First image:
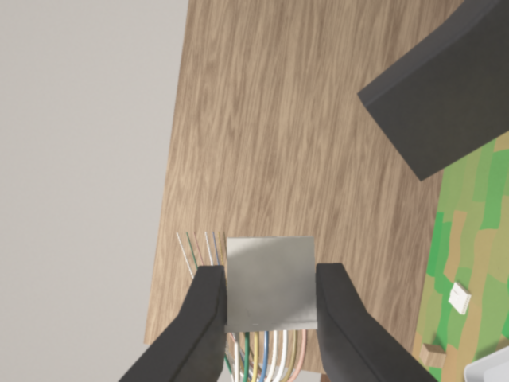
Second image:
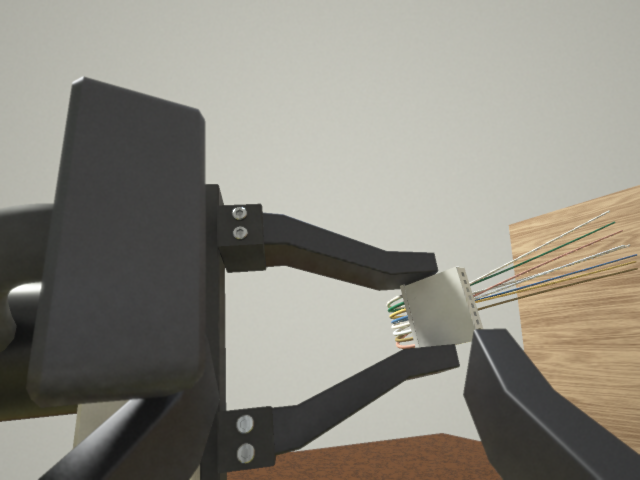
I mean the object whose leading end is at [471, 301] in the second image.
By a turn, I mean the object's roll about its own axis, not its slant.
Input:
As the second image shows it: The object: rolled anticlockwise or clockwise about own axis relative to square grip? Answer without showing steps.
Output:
Anticlockwise
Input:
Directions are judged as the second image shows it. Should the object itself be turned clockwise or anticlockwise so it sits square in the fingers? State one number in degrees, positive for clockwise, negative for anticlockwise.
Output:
7
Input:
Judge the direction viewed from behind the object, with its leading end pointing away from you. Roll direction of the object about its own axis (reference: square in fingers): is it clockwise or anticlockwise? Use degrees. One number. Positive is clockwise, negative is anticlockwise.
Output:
7
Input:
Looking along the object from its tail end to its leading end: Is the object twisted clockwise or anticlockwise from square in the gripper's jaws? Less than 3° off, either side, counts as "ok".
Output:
Clockwise
